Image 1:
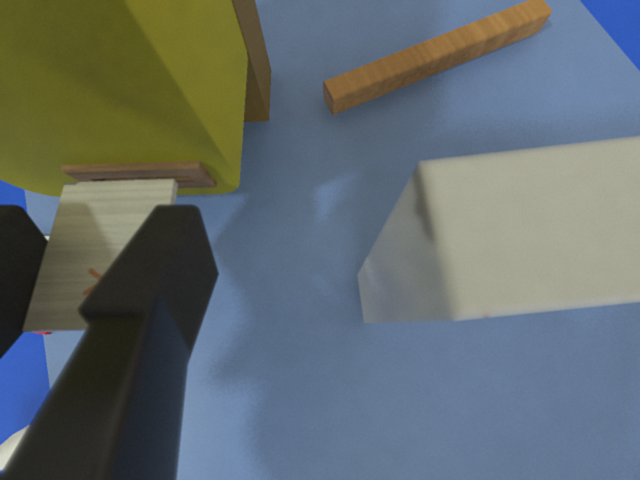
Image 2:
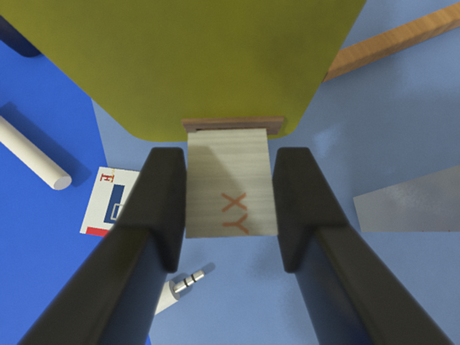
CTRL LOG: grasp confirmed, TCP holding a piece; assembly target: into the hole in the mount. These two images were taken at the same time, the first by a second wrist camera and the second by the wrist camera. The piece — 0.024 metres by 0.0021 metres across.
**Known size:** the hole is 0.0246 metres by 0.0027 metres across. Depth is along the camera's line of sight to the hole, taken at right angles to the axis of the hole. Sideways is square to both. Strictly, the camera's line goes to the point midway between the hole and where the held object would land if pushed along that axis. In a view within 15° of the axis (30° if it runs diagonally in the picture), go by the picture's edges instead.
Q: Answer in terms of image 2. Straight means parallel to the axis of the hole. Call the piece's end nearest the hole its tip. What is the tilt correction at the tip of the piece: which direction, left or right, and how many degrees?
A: Right, 2°
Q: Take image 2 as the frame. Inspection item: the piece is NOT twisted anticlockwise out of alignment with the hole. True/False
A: True
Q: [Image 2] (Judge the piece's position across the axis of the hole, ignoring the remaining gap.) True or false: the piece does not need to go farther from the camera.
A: False
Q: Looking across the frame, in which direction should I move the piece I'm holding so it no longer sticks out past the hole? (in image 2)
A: To the right.
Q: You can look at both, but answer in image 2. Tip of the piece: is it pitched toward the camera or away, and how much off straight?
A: Away, 5°
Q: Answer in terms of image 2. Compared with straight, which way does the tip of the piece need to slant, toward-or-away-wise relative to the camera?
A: Toward the camera
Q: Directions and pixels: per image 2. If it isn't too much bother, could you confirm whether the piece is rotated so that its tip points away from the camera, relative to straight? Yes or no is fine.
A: Yes
